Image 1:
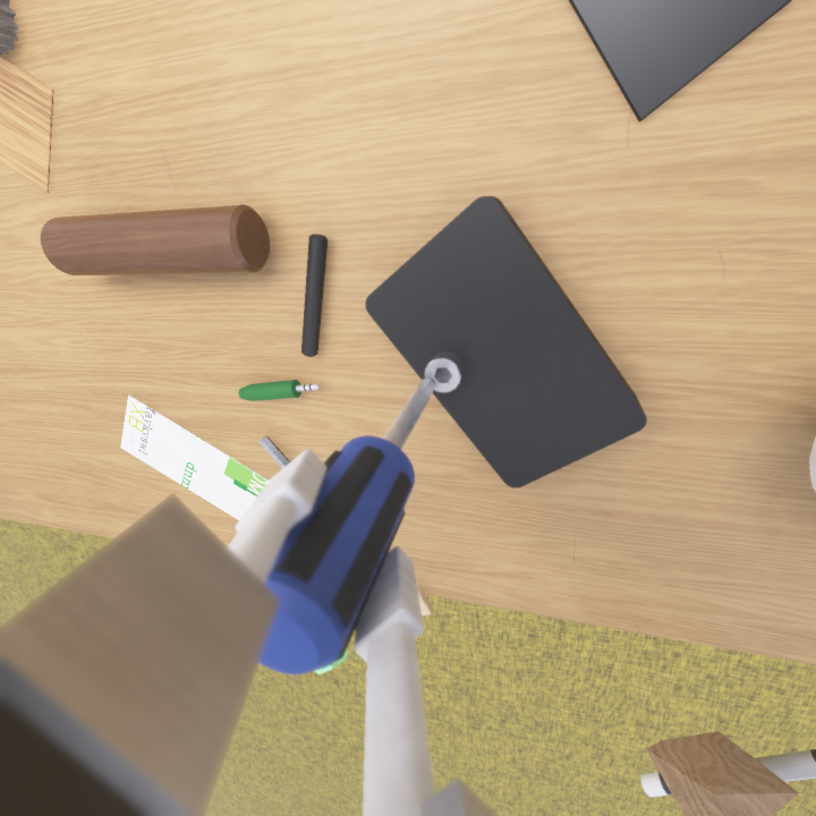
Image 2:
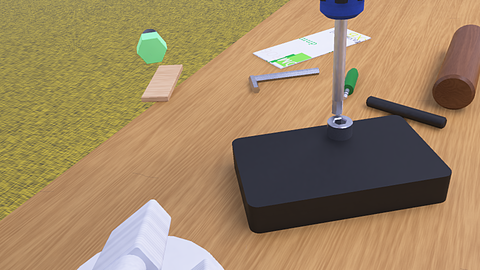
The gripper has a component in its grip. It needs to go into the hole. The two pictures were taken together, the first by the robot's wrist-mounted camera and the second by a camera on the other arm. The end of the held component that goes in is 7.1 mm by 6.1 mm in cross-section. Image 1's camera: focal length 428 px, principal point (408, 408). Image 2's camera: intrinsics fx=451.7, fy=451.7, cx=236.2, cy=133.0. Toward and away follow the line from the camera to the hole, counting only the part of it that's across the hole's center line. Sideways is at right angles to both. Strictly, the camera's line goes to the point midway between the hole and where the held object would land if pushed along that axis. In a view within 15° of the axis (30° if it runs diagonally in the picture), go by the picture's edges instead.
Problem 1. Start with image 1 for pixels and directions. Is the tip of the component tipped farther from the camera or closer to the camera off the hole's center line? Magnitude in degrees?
0.0°

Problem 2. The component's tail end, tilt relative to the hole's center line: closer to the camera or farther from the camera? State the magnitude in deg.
0.0°

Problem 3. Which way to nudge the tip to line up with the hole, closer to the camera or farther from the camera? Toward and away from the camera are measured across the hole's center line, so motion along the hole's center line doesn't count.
Closer

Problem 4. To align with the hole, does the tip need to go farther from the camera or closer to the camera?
Closer

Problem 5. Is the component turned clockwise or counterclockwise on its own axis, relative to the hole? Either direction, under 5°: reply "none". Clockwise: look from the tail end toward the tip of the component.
none
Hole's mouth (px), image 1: (442, 376)
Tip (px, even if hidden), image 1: (427, 385)
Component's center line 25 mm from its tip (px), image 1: (412, 410)
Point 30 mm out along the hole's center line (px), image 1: (425, 406)
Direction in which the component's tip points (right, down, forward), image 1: [0.27, -0.42, 0.86]
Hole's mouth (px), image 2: (340, 121)
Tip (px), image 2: (337, 113)
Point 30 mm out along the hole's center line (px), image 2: (342, 77)
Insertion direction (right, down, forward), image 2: [0.08, 0.84, 0.53]
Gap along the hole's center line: 1.8 mm
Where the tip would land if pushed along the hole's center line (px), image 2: (337, 115)
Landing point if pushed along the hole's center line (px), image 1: (428, 383)
